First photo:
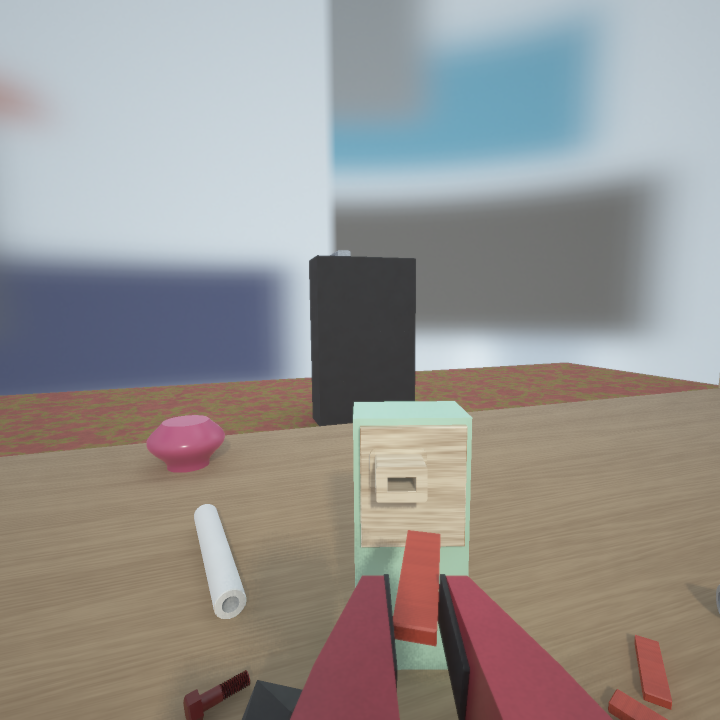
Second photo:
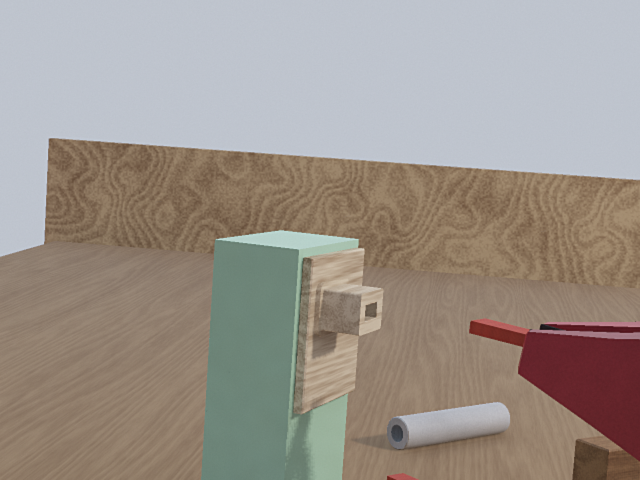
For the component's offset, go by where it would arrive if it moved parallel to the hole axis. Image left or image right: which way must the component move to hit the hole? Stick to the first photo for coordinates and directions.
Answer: Image left
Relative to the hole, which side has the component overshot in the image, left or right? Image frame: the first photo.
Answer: Right
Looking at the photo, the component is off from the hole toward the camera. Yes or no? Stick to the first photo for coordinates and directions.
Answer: No
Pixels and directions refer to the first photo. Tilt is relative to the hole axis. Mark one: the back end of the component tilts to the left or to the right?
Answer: left
